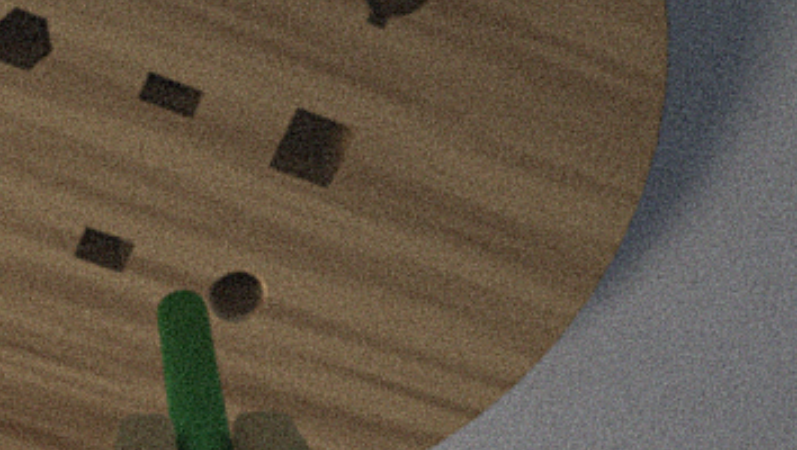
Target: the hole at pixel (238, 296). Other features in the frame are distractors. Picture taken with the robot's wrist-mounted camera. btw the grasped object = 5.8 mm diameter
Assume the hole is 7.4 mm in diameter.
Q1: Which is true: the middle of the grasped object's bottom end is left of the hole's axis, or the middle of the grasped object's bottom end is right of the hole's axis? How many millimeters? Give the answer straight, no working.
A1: 7.4 mm left

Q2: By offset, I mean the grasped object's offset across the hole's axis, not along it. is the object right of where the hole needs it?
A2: no

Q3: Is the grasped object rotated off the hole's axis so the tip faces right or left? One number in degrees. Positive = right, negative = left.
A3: 0

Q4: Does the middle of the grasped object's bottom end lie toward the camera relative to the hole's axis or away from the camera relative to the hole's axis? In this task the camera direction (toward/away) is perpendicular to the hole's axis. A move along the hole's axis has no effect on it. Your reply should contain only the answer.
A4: toward

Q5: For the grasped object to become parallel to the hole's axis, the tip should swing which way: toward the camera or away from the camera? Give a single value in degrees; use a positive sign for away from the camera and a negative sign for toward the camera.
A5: 0

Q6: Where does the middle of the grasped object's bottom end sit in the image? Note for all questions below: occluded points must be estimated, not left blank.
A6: (181, 310)

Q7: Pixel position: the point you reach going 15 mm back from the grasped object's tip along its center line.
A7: (192, 378)

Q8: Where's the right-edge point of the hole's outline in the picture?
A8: (263, 291)

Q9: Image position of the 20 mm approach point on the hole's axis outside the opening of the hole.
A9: (254, 368)

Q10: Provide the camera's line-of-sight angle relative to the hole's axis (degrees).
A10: 29

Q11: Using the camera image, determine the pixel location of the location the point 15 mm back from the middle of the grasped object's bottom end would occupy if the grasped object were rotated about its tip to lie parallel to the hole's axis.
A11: (192, 378)

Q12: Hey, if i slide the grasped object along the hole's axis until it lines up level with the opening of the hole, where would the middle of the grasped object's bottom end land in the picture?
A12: (163, 186)
